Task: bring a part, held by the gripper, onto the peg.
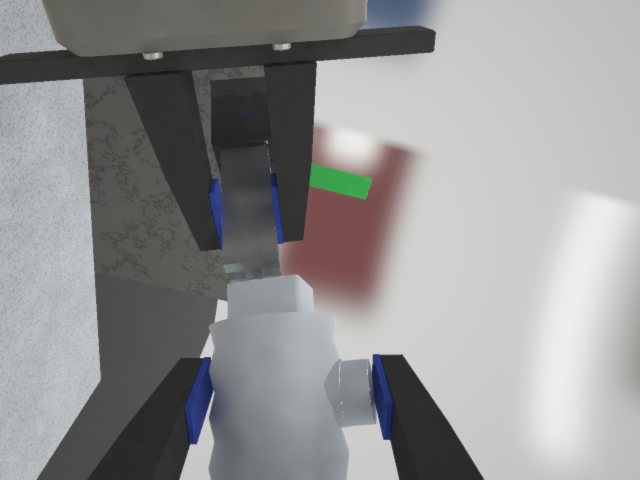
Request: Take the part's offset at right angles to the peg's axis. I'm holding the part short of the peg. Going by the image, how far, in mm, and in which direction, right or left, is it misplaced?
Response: 5.9 mm, right
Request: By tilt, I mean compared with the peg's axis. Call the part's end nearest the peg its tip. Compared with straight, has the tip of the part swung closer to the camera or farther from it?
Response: closer
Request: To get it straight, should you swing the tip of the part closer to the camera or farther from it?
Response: farther
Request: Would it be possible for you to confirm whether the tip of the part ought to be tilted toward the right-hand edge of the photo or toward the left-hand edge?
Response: It ought to be tilted toward the left-hand edge.
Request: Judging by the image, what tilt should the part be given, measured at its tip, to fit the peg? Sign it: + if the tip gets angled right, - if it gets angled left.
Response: -2°
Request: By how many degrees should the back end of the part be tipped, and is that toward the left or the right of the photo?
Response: 2°, toward the right.
